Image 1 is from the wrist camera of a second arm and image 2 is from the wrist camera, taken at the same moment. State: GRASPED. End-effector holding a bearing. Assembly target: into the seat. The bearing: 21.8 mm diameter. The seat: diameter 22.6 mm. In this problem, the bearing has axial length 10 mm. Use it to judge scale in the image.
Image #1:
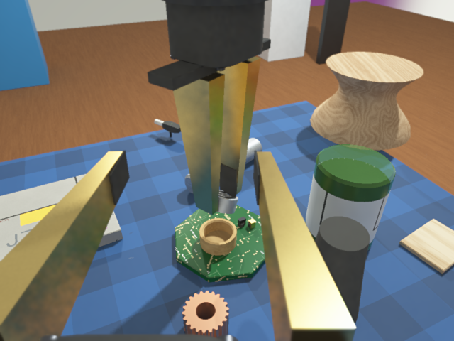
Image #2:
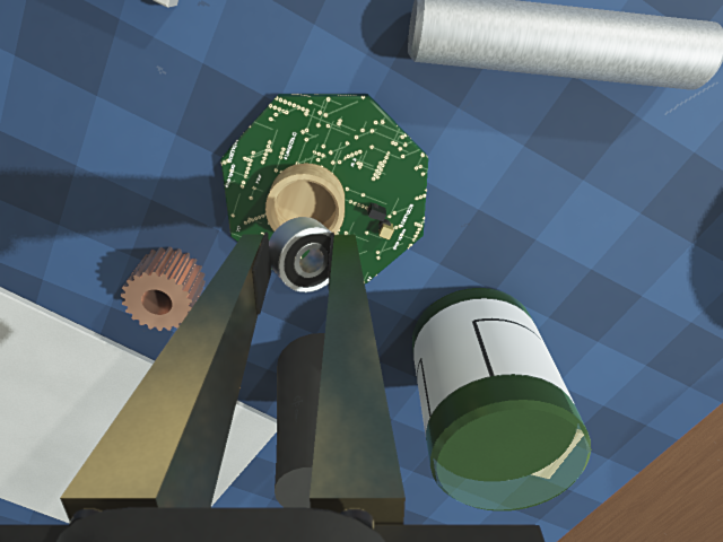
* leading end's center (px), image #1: (220, 208)
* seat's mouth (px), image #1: (218, 230)
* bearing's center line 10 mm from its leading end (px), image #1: (223, 195)
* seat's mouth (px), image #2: (305, 211)
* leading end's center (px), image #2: (298, 248)
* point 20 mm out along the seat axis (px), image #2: (300, 236)
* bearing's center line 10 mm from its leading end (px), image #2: (311, 260)
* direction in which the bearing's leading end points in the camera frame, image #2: [-0.47, -0.39, 0.79]
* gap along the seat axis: 24.3 mm
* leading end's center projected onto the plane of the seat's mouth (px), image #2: (304, 217)
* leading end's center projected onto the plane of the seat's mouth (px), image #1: (220, 232)
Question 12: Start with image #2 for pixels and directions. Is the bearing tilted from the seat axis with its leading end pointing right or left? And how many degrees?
27 degrees left
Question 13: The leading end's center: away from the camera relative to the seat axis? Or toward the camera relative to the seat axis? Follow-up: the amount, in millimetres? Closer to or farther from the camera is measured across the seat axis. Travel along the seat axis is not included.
2.3 mm away
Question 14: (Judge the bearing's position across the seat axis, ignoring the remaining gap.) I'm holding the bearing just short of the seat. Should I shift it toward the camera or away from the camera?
I should shift it toward the camera.
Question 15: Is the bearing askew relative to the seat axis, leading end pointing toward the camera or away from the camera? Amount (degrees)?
10 degrees away
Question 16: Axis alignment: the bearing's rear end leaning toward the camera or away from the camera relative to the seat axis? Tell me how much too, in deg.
10 degrees toward
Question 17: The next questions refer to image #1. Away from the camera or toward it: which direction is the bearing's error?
Toward the camera.
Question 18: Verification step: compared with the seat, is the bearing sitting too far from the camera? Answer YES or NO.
NO
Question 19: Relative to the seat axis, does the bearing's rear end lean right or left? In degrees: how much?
15 degrees right
